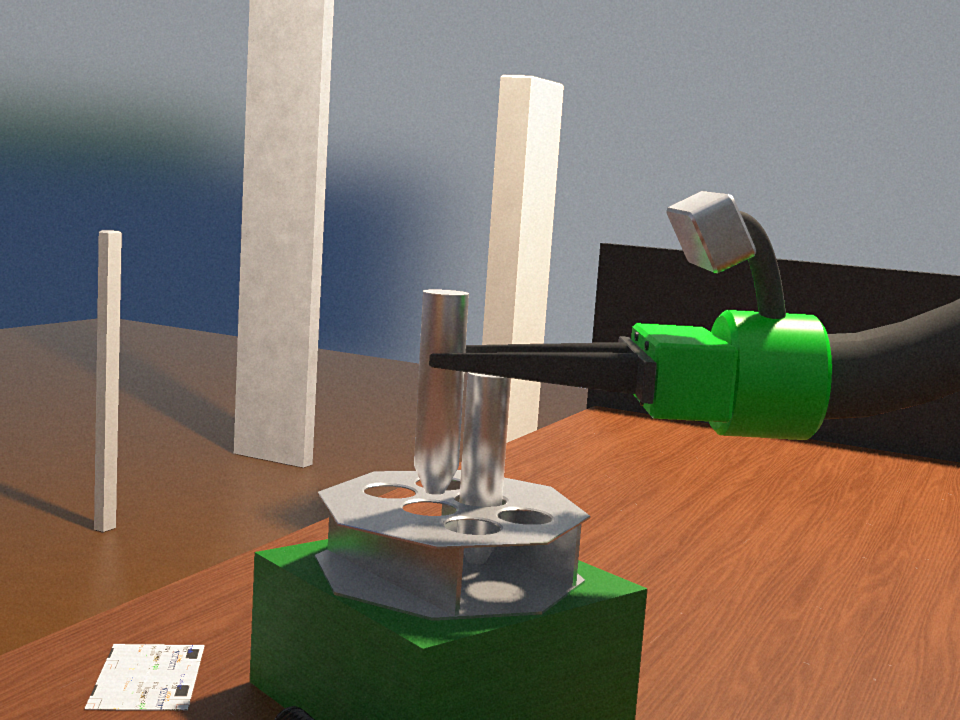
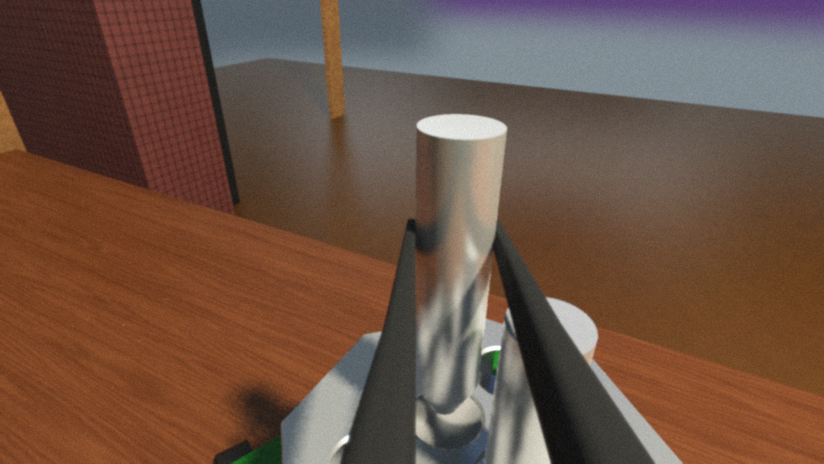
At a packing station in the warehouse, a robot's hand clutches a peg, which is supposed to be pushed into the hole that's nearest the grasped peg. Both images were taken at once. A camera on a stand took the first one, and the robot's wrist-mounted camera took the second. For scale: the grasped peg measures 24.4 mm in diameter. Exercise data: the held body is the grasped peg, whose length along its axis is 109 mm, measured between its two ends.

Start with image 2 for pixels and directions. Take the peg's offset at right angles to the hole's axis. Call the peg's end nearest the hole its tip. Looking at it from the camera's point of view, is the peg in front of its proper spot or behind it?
front
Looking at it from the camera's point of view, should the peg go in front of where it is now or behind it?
behind
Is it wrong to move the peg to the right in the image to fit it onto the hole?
No
